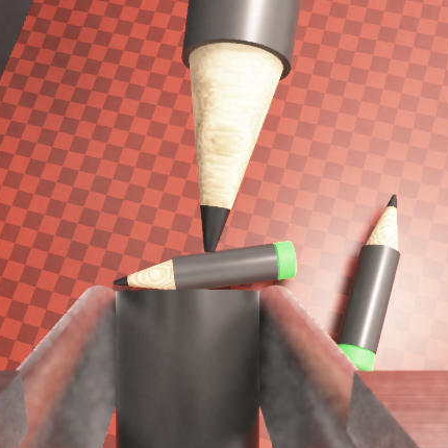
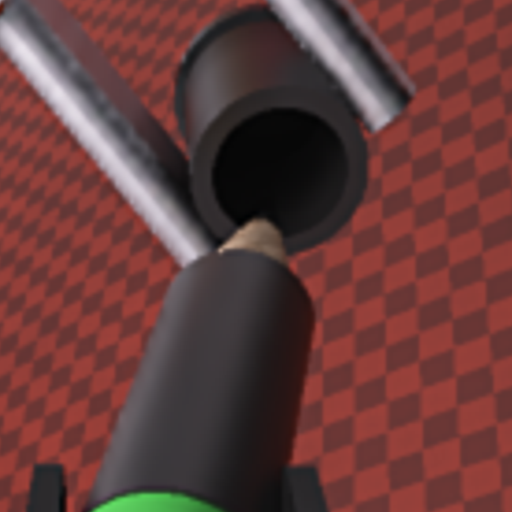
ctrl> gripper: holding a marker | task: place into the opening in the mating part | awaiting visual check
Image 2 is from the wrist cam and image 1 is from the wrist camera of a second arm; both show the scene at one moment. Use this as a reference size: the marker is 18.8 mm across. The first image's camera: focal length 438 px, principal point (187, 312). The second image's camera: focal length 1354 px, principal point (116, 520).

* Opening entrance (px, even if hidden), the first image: (187, 291)
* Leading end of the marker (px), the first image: (209, 252)
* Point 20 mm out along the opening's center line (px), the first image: (187, 181)
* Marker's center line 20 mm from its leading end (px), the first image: (225, 138)
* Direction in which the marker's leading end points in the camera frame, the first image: [-0.13, 0.98, 0.15]
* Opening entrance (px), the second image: (280, 174)
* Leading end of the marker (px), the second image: (266, 216)
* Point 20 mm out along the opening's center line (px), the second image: (293, 232)
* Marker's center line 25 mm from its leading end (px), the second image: (245, 294)
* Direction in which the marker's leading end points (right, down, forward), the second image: [0.20, -0.57, 0.80]
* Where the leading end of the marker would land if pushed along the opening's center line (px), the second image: (262, 196)
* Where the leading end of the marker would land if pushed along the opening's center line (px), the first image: (209, 292)

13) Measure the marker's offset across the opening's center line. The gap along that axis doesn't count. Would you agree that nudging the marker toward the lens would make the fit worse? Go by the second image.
No

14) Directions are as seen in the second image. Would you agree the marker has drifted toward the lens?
No

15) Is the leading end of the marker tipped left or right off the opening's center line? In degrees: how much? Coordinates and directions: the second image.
10° right

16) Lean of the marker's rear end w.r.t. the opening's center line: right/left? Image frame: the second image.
Left

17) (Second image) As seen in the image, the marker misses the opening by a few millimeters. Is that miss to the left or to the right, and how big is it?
To the left, 3 mm

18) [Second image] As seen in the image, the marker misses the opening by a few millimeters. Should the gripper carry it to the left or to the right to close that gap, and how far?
To the right, 3 mm

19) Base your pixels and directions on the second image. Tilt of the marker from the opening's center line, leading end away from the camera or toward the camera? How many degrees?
4° away

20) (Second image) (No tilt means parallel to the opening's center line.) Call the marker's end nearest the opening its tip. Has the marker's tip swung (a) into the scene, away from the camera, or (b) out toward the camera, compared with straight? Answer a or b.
a

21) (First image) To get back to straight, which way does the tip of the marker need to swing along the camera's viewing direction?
Toward the camera

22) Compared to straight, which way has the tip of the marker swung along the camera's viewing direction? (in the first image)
Away from the camera
